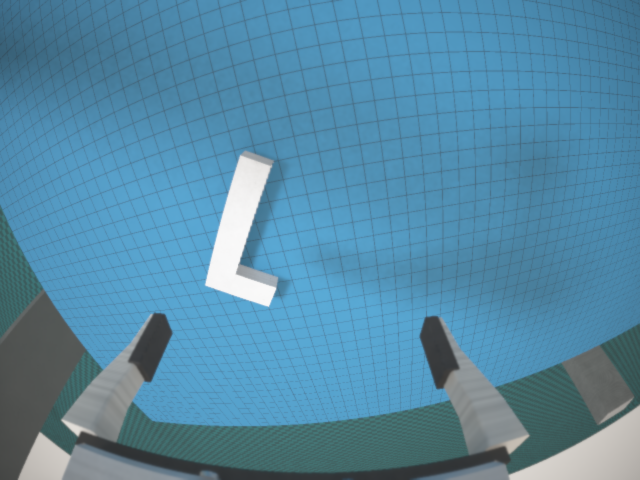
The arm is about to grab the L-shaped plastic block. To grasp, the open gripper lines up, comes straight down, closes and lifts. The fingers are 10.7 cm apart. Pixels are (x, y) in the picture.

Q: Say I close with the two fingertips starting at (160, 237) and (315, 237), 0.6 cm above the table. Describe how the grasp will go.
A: It's held firmly, and lifts cleanly.
